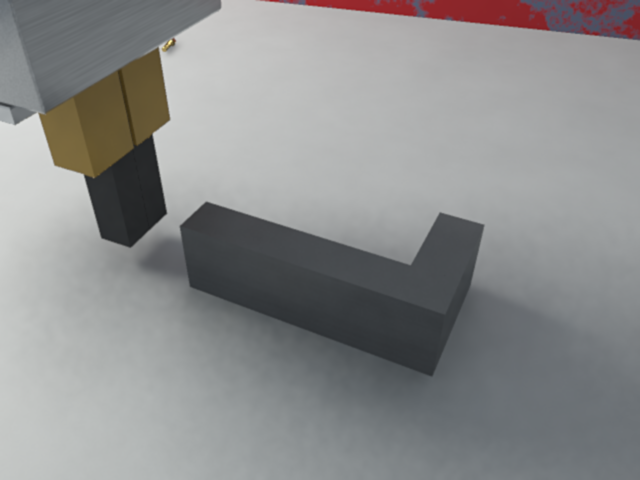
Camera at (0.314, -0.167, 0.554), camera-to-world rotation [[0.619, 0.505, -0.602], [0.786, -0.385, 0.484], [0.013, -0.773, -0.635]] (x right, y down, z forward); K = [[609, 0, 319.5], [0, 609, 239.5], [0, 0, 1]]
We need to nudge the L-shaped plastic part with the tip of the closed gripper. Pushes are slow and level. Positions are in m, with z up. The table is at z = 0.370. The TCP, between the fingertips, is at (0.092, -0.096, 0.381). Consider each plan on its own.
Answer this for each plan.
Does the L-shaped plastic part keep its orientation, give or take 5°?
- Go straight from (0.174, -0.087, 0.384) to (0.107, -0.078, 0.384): No
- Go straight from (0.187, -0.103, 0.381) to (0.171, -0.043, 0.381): No
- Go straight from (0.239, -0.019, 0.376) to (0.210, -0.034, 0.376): Yes
